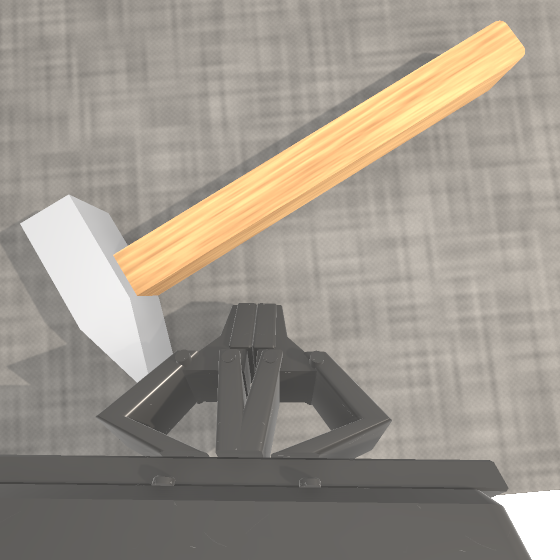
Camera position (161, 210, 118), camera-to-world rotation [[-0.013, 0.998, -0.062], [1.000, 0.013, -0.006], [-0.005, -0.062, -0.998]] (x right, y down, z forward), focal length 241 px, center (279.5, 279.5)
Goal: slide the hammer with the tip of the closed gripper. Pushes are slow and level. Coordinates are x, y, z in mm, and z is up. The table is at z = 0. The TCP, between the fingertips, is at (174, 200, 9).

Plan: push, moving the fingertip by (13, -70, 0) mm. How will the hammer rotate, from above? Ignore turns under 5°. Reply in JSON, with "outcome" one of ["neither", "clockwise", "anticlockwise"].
{"outcome": "clockwise"}

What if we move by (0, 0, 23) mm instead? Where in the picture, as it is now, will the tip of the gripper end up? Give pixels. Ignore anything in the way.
(252, 330)

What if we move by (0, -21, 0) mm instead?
(210, 321)
